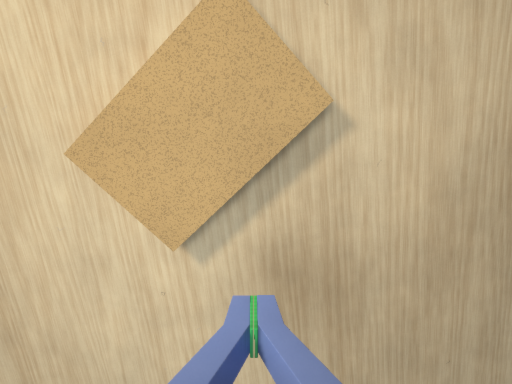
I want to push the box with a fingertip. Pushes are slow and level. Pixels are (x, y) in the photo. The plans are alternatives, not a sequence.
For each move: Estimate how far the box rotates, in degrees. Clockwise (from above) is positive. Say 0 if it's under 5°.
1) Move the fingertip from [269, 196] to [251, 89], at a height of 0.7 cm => -30
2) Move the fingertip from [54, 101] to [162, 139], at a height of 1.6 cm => -16
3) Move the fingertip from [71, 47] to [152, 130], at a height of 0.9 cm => -15
